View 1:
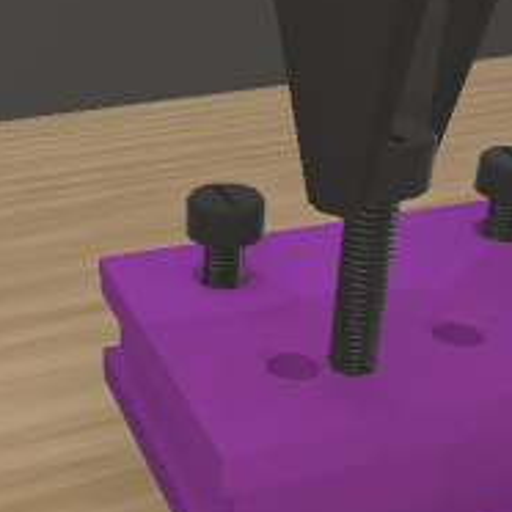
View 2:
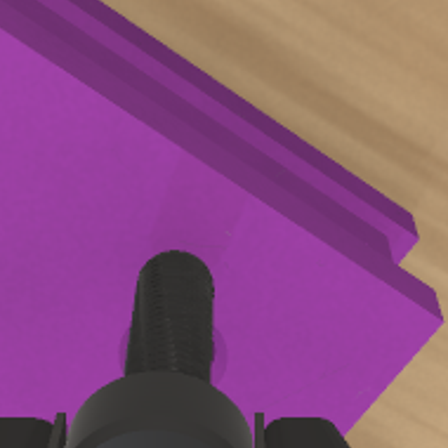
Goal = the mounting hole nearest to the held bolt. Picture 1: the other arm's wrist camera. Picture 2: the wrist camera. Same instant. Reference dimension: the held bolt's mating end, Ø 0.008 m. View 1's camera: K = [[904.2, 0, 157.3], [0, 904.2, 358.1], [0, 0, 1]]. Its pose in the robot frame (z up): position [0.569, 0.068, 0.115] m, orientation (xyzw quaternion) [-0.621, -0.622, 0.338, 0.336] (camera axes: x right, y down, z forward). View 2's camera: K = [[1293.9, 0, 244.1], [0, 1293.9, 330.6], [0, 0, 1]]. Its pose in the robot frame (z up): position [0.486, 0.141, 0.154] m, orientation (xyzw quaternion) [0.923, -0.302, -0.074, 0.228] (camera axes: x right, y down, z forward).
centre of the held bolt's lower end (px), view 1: (351, 363)
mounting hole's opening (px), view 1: (293, 360)
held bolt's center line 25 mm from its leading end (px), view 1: (370, 223)
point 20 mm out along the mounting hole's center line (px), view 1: (304, 255)
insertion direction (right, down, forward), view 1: [0.00, 0.84, 0.55]
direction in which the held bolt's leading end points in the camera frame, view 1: [0.01, 0.83, 0.55]
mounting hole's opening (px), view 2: (173, 356)
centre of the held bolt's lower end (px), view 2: (175, 283)
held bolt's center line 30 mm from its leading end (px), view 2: (161, 441)
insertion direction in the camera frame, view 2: [0.00, -0.46, 0.89]
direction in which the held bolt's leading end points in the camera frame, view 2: [-0.01, -0.46, 0.89]
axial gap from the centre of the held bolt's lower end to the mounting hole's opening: 3.8 mm
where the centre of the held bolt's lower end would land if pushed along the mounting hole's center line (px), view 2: (177, 267)
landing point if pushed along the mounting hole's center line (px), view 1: (348, 383)

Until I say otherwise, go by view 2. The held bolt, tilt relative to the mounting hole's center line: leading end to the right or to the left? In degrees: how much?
0°

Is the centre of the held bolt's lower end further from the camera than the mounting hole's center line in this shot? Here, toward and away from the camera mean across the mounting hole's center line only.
no

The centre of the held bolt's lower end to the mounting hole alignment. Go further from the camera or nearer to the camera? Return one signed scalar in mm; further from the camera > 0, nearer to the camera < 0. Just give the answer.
10.7
